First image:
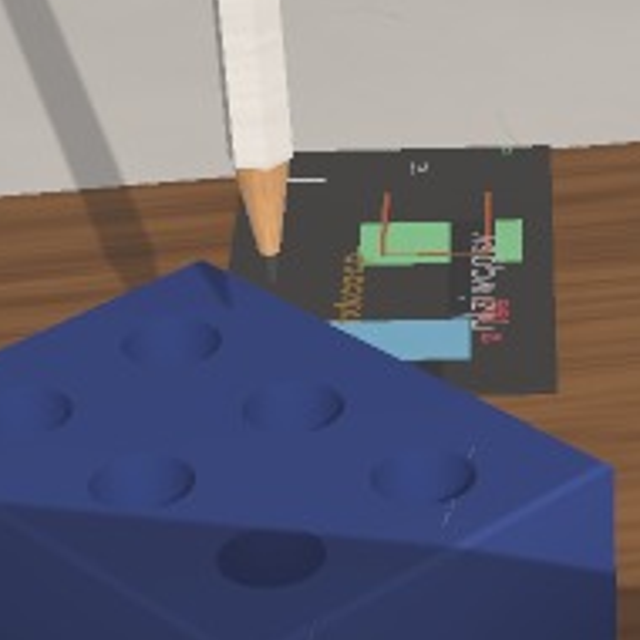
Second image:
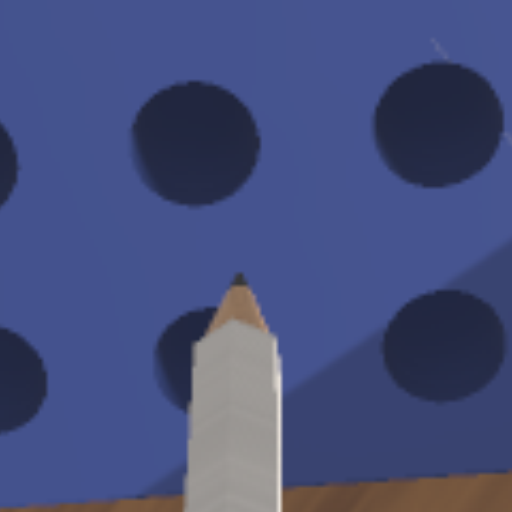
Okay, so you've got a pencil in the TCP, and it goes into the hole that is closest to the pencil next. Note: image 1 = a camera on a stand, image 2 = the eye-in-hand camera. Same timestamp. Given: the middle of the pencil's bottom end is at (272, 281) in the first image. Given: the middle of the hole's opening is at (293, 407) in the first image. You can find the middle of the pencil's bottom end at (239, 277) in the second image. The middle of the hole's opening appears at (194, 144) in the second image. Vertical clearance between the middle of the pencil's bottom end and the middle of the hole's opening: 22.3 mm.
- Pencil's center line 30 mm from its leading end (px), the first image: (251, 64)
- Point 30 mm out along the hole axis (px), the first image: (278, 203)
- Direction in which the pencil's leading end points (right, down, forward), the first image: [0.03, 0.88, 0.47]
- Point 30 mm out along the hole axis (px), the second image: (192, 263)
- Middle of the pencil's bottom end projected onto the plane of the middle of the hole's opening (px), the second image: (237, 189)
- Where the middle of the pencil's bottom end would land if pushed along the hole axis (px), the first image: (283, 433)
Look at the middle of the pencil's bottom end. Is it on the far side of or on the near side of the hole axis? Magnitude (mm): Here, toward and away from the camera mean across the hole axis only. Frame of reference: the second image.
Far side, 5 mm
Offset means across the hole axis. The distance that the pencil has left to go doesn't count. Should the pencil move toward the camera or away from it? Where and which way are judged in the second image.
toward
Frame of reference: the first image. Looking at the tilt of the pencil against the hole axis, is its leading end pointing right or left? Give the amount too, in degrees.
Right, 1 degree
